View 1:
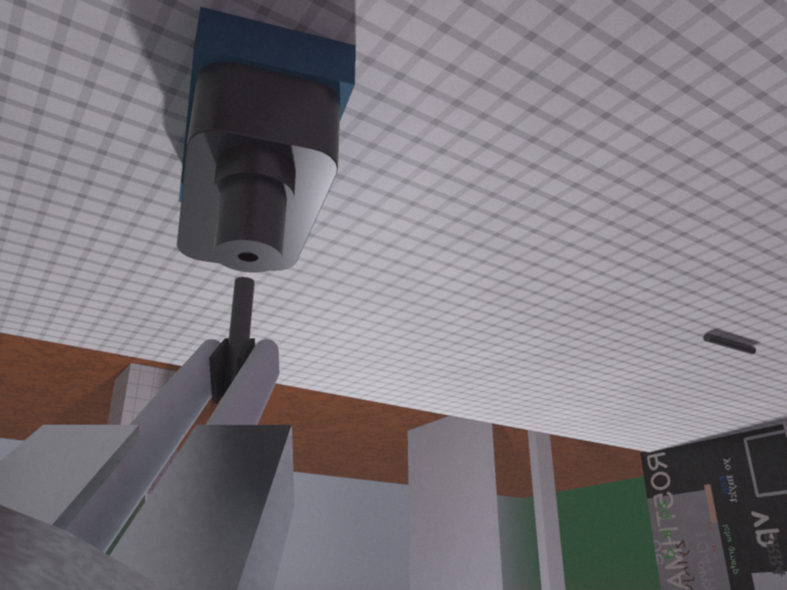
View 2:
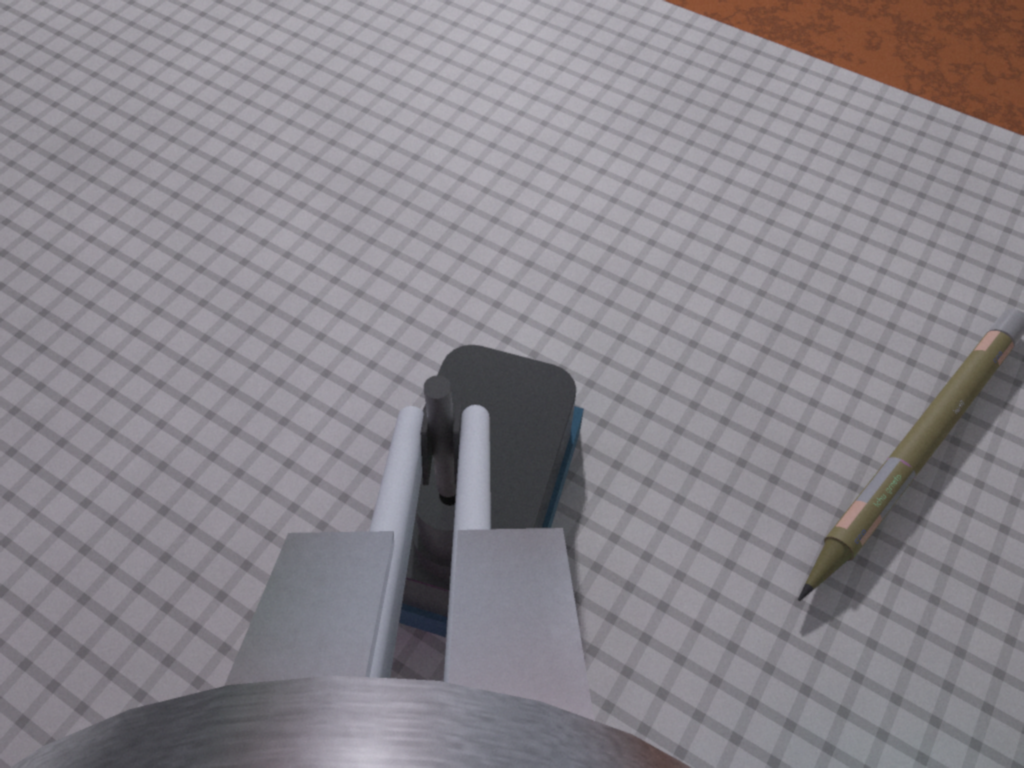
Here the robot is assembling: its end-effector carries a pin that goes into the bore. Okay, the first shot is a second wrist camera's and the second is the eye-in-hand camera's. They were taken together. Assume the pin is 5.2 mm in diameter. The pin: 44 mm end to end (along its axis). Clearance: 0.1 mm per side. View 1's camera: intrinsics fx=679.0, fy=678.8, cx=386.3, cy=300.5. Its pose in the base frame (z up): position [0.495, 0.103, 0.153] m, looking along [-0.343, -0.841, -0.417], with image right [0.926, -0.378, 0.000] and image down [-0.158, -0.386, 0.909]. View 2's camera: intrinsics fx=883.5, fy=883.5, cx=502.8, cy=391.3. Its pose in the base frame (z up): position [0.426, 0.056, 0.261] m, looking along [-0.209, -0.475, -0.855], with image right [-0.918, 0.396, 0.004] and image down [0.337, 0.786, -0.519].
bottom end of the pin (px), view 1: [244, 281]
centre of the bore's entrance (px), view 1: [248, 257]
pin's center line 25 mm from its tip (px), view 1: [235, 373]
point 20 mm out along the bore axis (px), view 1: [241, 327]
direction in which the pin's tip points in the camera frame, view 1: [0.00, -0.91, 0.42]
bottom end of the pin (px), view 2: [448, 486]
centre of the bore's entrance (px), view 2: [450, 495]
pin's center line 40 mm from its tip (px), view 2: [438, 397]
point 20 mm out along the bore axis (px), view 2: [446, 457]
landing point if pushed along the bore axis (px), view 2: [450, 500]
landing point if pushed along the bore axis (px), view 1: [247, 254]
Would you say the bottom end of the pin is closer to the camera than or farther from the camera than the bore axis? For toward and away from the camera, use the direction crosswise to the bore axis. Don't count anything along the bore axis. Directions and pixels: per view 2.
closer
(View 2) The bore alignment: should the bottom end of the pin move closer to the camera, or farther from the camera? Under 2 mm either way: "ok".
ok
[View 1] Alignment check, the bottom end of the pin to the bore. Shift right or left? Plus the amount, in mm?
right, 0.2 mm
